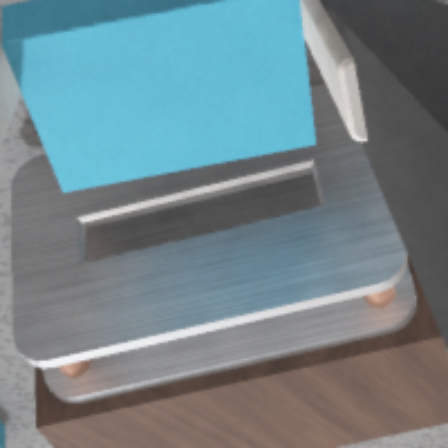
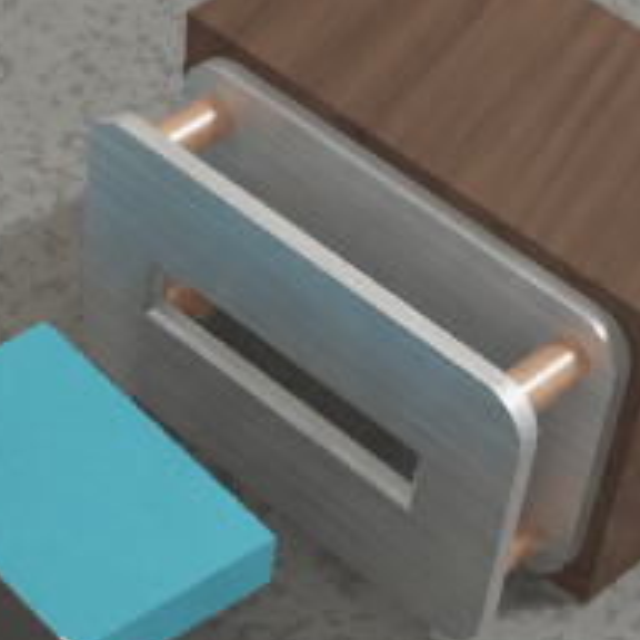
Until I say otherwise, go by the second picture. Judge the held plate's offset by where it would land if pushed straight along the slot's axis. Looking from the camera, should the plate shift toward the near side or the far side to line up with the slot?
Near side
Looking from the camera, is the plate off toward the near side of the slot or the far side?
Far side
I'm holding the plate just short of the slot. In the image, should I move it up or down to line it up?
down
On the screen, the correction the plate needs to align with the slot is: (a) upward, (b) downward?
(b) downward
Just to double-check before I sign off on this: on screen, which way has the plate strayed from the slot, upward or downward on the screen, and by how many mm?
Upward, 1.2 mm
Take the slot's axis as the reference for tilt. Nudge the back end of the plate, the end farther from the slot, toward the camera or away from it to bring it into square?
Toward the camera
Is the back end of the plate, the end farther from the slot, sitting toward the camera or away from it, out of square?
Away from it
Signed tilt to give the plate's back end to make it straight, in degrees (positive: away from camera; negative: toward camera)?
-3°
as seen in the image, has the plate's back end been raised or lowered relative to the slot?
it's been raised.
